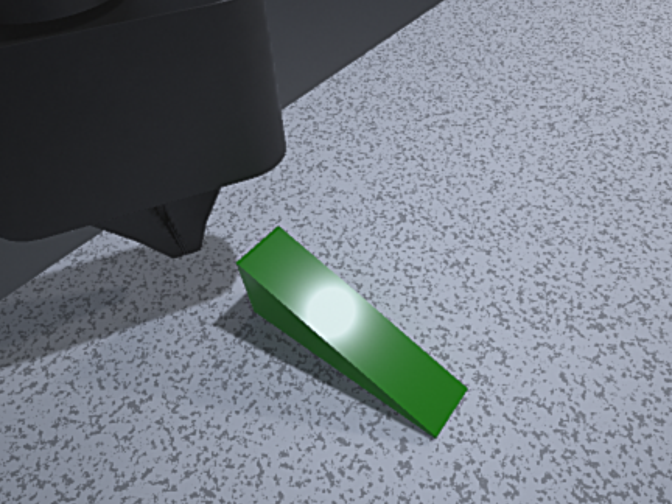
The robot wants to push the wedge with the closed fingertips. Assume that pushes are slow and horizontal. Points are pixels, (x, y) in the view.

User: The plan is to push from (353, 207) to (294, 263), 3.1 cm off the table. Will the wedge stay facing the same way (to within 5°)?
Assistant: No
